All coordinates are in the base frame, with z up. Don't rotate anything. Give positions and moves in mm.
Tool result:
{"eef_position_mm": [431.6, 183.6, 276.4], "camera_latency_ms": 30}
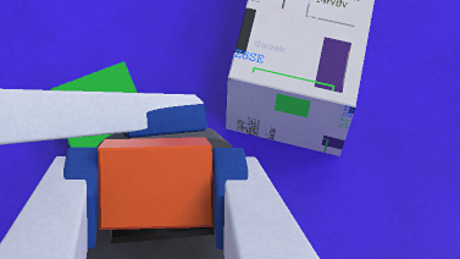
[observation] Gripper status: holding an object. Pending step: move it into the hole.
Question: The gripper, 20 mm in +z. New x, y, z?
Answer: [431.6, 183.6, 296.4]
